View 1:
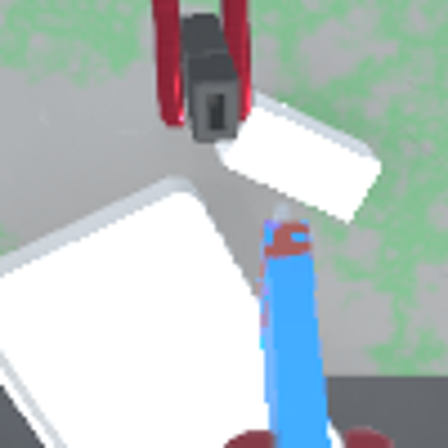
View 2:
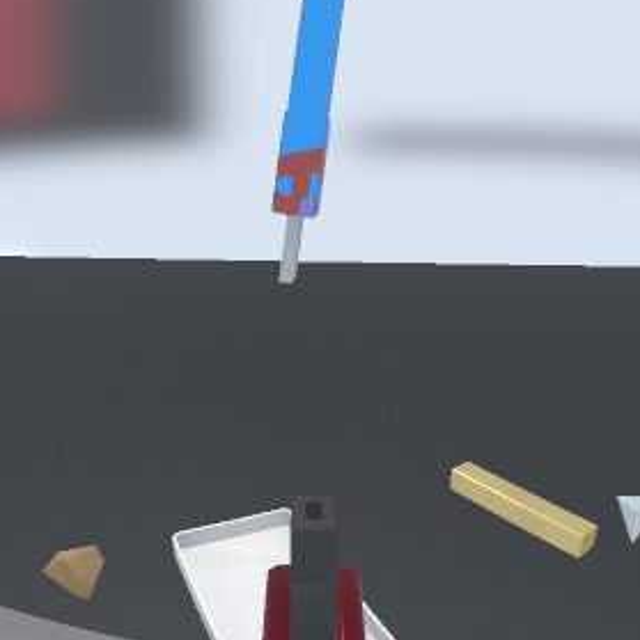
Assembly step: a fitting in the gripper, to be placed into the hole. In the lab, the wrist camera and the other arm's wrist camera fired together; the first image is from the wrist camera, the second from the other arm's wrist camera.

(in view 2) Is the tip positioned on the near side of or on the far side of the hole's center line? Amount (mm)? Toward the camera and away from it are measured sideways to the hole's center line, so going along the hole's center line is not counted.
Near side, 1.5 mm

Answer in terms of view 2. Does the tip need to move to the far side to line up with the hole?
Yes

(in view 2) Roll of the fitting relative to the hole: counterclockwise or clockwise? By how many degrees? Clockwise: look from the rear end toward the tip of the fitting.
Can't tell exactly from this view: somewhere between 27 degrees clockwise and 1 degree counterclockwise. A closer look or another angle would help.

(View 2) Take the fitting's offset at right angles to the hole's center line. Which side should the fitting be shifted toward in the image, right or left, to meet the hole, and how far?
Right, 3.1 mm

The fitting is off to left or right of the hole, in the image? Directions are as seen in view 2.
Left

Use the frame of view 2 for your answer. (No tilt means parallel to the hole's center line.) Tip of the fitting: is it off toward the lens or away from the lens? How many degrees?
Away from the lens, 3°

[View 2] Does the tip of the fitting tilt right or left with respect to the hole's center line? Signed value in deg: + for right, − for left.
-7

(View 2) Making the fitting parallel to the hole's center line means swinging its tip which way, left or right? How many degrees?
Right, 7 degrees

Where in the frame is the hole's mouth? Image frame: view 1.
(217, 113)

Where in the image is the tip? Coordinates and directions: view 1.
(280, 221)

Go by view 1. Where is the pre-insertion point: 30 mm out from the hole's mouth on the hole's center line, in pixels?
(251, 236)

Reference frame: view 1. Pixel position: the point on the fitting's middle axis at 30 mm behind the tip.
(292, 389)

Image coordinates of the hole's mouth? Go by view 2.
(314, 510)

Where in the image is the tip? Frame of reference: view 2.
(287, 279)

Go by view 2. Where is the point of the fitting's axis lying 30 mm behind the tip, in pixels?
(322, 17)

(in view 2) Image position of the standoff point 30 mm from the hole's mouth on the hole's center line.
(314, 276)

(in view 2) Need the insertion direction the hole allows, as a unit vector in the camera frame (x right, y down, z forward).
[0.00, 1.00, 0.09]

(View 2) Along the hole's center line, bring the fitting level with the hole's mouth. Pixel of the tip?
(289, 516)

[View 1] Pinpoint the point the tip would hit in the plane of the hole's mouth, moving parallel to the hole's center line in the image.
(240, 100)
